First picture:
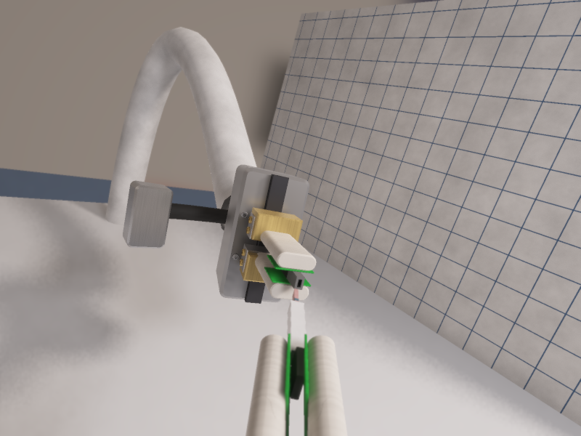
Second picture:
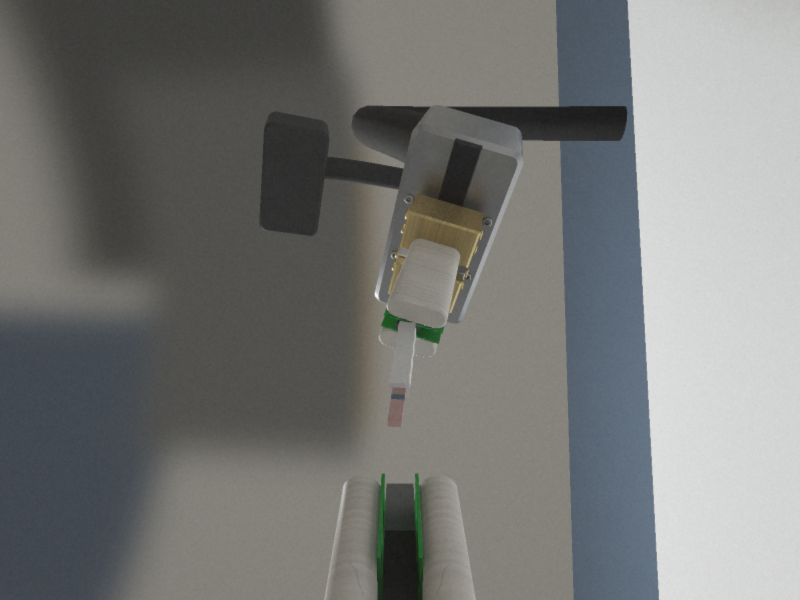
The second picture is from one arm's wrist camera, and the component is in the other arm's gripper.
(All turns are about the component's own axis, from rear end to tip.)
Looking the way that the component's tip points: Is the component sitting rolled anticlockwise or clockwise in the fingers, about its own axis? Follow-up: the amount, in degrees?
clockwise, 14°
